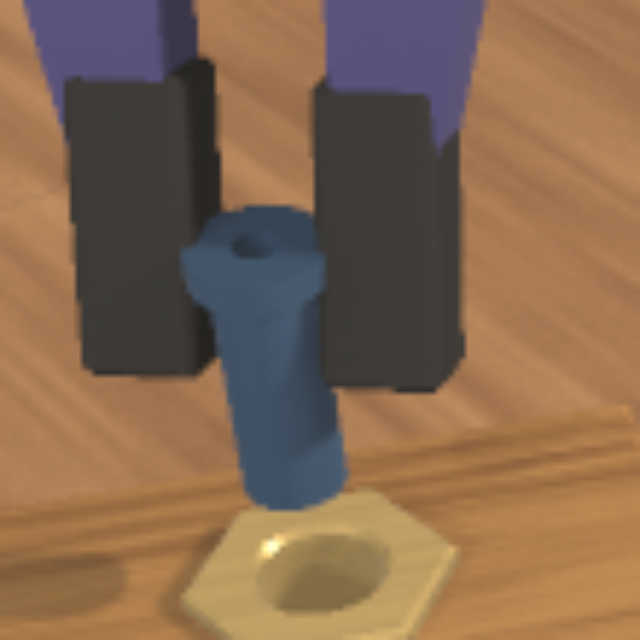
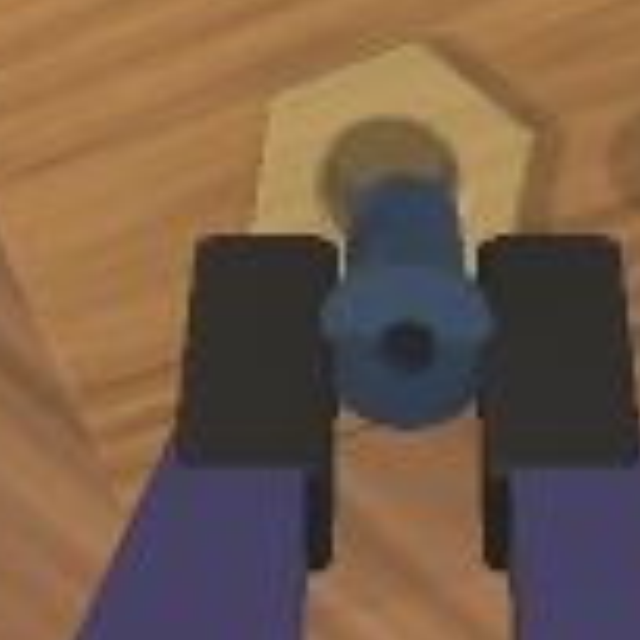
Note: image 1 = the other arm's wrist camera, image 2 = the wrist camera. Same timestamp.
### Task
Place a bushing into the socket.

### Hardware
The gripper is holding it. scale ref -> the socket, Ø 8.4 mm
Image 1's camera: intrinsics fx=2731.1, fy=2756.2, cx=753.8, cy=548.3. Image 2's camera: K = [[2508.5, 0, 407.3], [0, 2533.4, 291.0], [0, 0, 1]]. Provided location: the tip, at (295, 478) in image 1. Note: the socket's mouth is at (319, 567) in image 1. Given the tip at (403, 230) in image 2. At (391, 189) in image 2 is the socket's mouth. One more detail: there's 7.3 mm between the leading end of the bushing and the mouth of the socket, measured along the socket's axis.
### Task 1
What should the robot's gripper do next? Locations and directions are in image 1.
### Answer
It's lined up and straight, so guide it straight in.
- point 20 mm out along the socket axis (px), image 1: (277, 311)
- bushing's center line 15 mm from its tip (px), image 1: (262, 279)
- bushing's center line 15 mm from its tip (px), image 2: (407, 329)
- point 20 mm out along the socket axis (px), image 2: (394, 314)
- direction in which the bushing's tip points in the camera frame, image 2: [-0.01, -0.36, 0.93]
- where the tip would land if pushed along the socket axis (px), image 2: (401, 188)
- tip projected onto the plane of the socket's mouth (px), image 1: (310, 567)
